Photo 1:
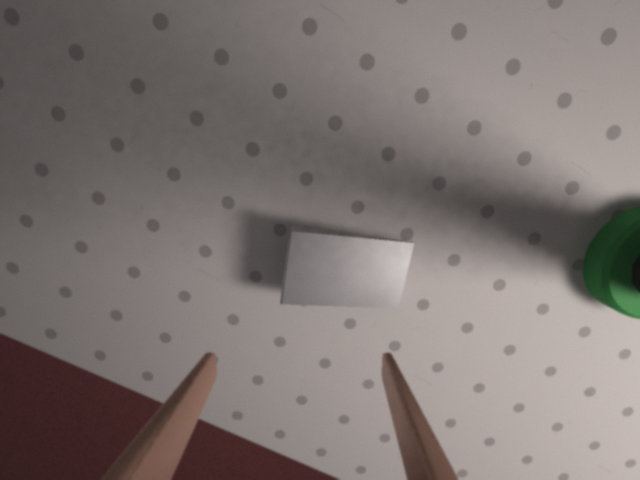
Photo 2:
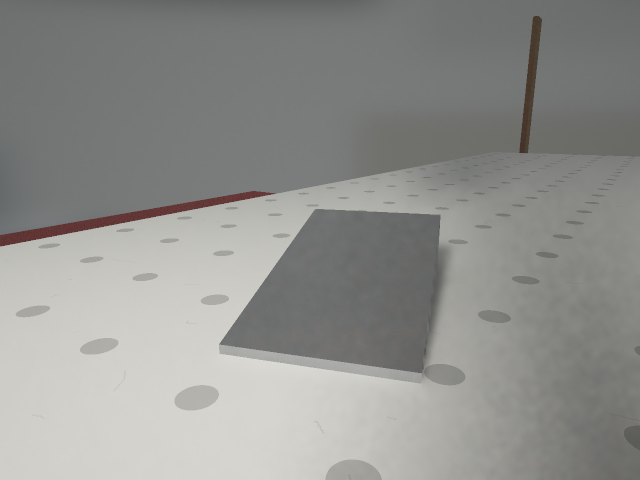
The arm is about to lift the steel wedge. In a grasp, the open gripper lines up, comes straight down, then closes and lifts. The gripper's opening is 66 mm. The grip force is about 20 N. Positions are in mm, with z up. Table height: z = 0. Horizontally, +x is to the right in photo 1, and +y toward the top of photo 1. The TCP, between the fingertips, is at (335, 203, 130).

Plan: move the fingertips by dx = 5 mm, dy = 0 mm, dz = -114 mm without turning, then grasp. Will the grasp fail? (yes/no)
yes

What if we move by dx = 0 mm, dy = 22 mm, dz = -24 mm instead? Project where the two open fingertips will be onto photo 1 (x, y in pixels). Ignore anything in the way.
(230, 287) and (374, 287)

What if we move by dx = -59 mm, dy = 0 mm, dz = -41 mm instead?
(131, 313) and (255, 313)

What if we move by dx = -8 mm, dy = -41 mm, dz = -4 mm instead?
(210, 436) and (357, 437)

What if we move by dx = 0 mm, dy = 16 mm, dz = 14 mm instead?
(198, 351) and (392, 351)

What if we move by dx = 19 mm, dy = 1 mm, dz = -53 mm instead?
(282, 301) and (398, 301)

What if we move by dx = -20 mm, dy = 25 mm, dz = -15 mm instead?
(175, 289) and (330, 289)

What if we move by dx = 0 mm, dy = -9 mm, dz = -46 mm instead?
(246, 324) and (365, 323)
